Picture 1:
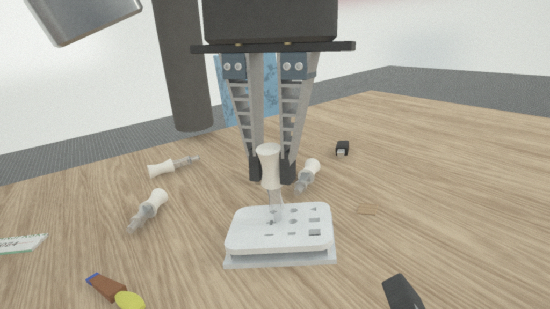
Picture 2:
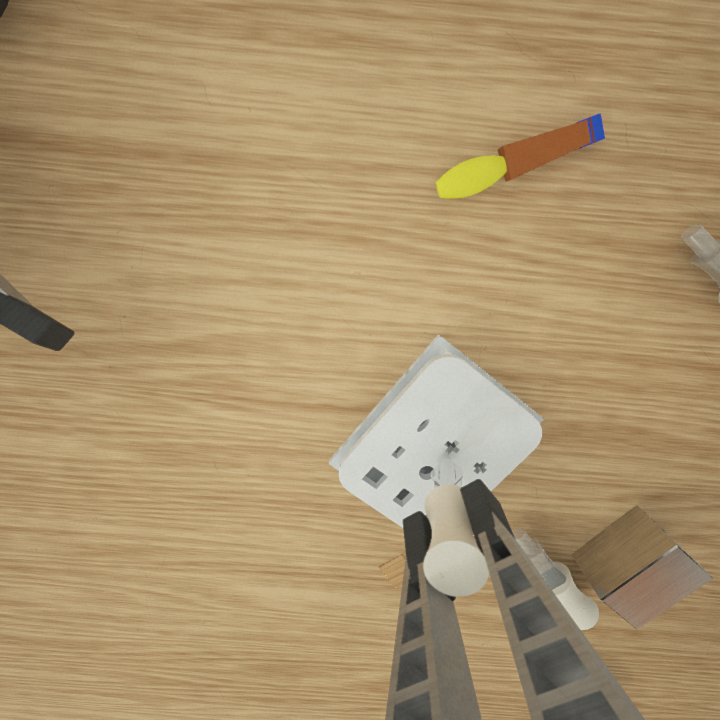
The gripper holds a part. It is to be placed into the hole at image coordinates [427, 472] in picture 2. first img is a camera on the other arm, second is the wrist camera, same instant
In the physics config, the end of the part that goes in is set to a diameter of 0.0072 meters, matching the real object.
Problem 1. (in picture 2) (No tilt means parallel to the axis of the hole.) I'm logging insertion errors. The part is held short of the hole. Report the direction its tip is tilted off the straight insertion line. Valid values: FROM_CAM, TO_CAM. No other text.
FROM_CAM
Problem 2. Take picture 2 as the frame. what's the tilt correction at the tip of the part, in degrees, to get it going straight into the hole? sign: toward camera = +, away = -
+7°
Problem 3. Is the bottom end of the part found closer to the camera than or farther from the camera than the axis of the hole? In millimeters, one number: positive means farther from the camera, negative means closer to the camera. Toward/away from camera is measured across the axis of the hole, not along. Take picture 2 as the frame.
-6
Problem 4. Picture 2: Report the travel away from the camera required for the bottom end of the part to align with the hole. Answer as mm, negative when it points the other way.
+6
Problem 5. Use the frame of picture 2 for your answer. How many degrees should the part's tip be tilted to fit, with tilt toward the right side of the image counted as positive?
-7°
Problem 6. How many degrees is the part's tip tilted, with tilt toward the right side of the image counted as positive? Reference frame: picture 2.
7°
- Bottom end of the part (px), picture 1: (278, 218)
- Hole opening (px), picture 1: (292, 221)
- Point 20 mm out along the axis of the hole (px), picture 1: (289, 199)
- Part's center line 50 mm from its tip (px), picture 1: (270, 166)
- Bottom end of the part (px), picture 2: (445, 460)
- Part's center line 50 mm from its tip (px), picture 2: (452, 533)
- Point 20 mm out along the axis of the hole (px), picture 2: (434, 501)
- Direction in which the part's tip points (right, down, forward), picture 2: [0.16, -0.20, 0.97]
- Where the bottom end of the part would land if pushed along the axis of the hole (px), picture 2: (444, 456)
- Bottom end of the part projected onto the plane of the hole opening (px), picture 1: (278, 221)
